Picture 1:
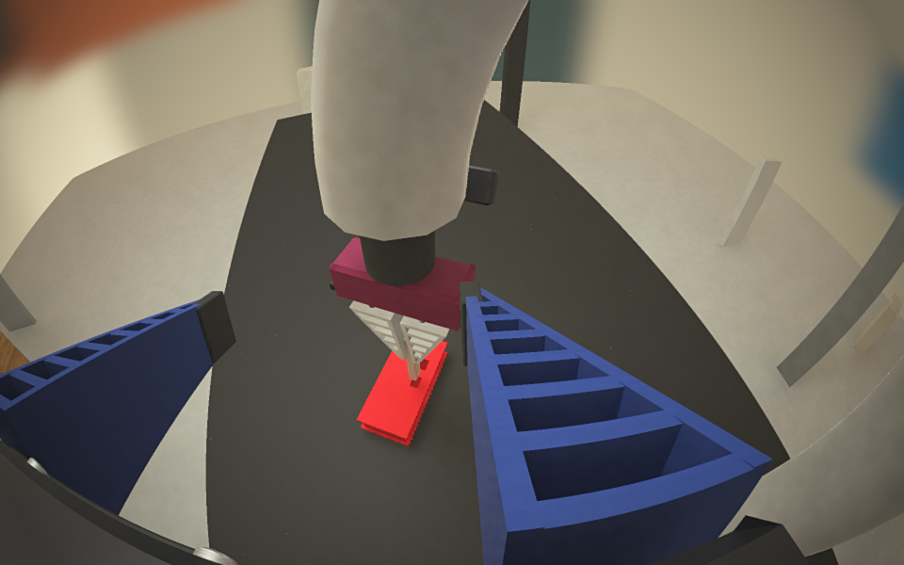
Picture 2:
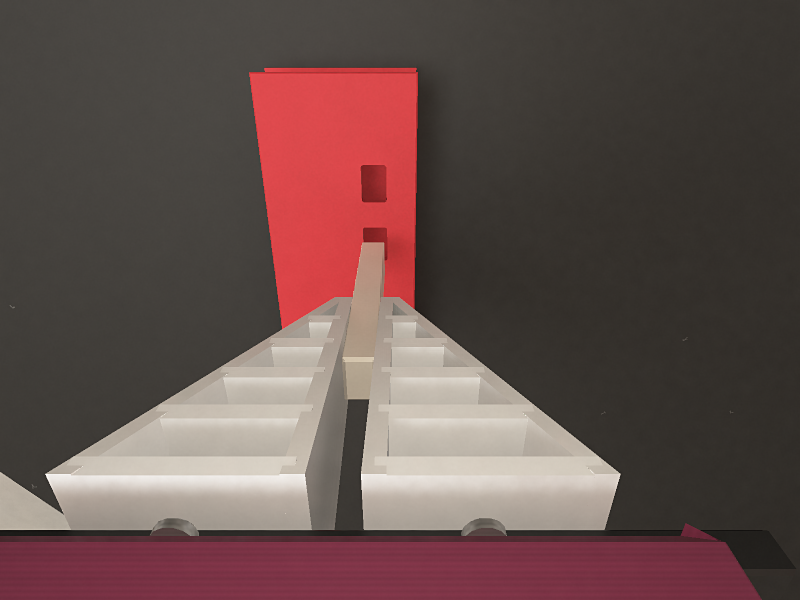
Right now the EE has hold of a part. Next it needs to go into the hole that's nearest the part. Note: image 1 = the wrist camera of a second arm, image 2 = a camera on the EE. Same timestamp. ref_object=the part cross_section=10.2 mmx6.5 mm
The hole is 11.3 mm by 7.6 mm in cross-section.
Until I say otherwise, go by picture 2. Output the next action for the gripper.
It's lined up and straight, so slide it straight in.
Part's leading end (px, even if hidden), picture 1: [415, 375]
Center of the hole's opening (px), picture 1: [415, 381]
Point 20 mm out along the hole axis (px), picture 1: [414, 370]
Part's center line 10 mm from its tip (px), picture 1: [414, 369]
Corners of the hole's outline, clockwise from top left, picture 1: [414, 375], [422, 377], [417, 388], [409, 385]
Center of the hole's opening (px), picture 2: [375, 244]
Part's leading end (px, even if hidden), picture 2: [373, 257]
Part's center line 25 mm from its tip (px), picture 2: [369, 297]
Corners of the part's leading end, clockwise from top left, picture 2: [363, 242], [383, 242], [383, 272], [364, 272]
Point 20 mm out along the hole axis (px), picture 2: [372, 271]
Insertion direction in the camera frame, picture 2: [0.00, -0.47, 0.88]
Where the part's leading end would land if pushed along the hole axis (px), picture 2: [375, 243]
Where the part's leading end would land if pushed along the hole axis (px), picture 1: [415, 381]
